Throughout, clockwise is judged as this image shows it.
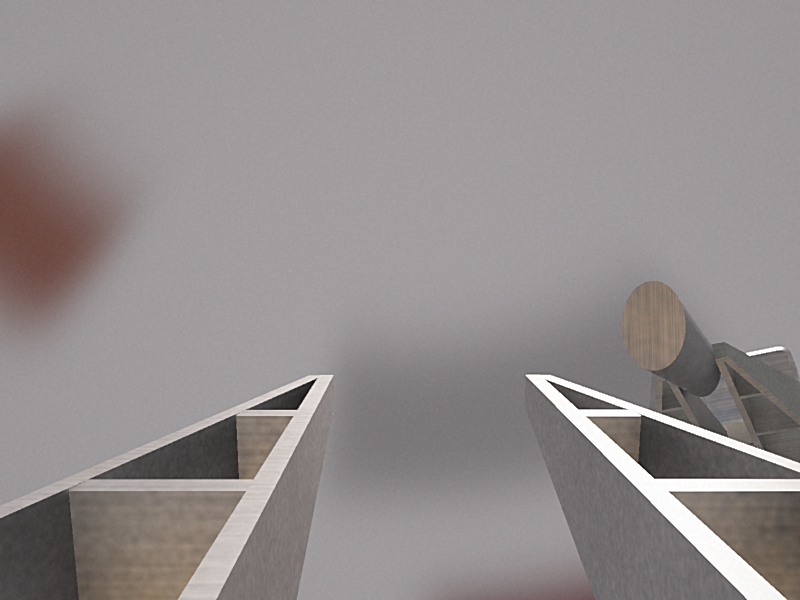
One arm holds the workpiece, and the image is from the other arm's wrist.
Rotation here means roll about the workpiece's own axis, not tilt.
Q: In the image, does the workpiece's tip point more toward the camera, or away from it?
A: toward

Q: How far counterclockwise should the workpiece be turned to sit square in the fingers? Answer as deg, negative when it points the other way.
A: 11
